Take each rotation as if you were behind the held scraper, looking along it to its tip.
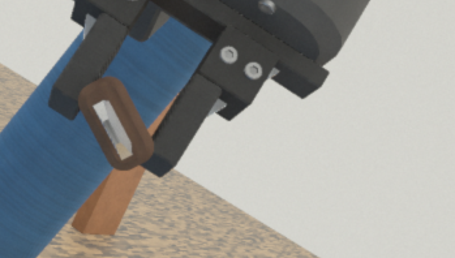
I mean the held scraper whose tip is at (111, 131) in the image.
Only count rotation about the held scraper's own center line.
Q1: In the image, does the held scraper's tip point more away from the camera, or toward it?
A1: Toward
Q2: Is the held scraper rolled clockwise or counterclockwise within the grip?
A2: Counterclockwise
